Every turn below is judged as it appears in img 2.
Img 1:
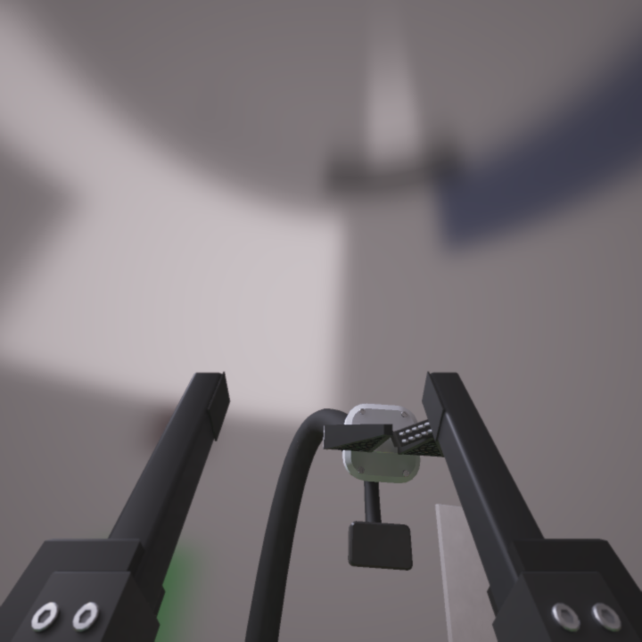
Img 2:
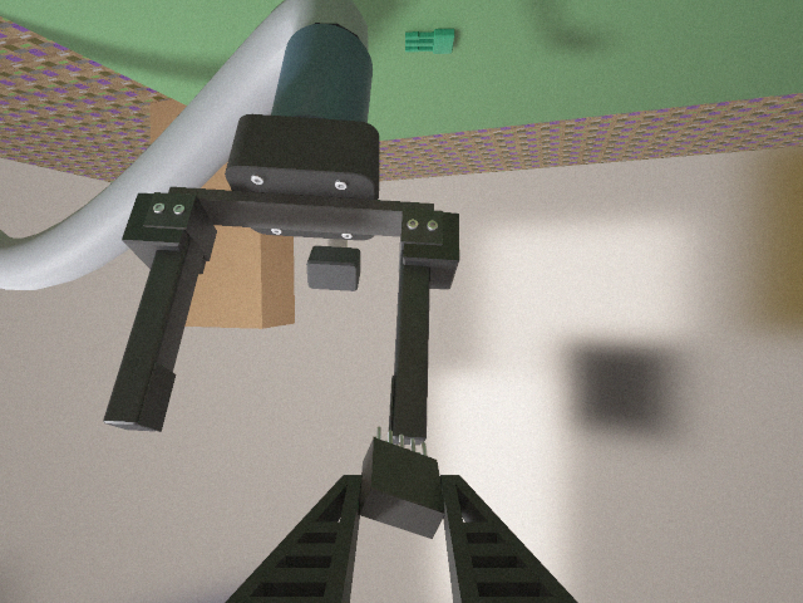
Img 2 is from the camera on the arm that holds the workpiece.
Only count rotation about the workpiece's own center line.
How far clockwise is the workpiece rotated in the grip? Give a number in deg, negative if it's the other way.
+23
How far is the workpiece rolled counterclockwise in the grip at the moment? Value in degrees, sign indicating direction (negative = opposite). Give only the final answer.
-23
